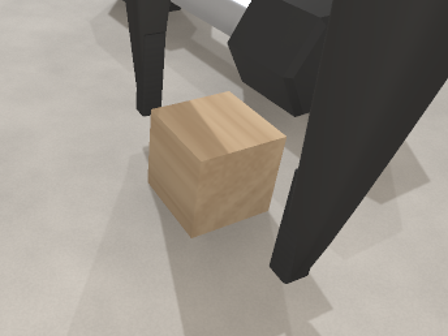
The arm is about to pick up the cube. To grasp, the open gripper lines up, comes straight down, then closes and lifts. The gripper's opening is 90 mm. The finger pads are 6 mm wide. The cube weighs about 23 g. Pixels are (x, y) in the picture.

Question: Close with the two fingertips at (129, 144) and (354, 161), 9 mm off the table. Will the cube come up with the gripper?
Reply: No
